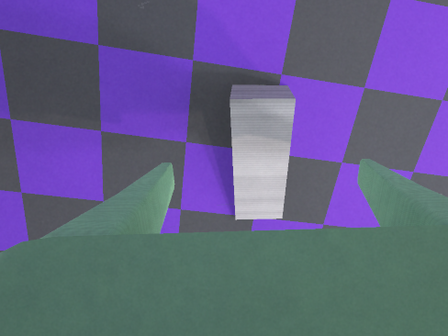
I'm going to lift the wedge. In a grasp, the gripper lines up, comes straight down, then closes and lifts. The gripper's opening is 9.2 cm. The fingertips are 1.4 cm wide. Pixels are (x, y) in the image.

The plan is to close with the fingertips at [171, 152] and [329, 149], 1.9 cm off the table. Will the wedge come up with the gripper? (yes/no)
yes
